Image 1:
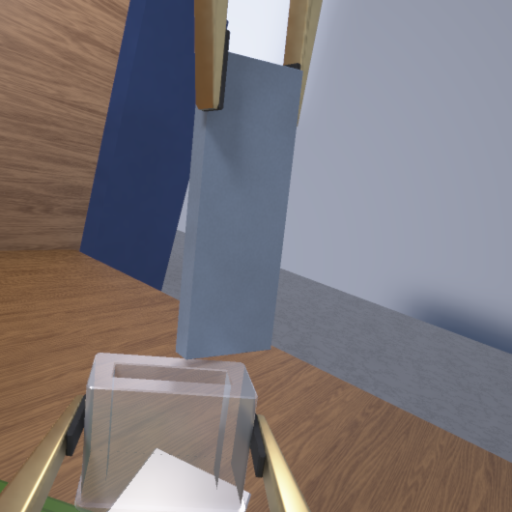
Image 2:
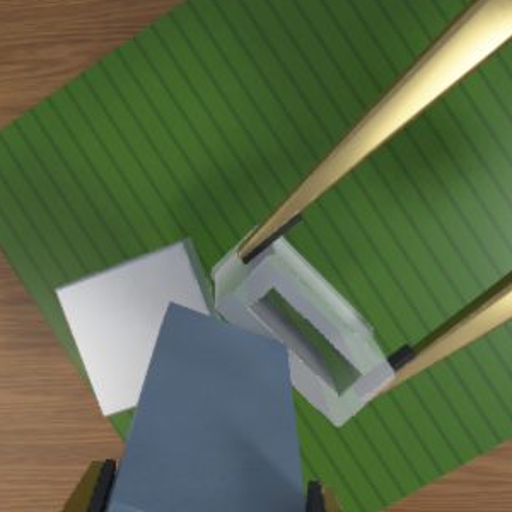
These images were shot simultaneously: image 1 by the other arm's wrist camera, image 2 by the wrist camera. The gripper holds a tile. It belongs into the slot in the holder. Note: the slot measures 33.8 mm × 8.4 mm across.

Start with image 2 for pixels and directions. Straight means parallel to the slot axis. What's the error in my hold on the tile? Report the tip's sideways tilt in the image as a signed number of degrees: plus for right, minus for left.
3°
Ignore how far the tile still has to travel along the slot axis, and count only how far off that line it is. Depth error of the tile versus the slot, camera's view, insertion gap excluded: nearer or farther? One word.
nearer
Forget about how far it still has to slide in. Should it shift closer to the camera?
No
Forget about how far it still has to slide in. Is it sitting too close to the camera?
Yes
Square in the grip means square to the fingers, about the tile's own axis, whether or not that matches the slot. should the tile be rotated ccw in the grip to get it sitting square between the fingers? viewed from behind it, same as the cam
yes
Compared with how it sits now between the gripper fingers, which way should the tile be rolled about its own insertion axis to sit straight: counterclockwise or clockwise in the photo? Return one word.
counterclockwise
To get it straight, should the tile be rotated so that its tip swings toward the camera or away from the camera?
Away from the camera
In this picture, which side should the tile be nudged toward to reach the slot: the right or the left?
It should be nudged toward the right.
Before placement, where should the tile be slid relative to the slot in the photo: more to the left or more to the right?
It should be slid more to the right.
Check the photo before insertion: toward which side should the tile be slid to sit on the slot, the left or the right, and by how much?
The right, 20.6 mm
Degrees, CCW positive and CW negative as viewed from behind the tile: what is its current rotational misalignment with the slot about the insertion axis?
24°
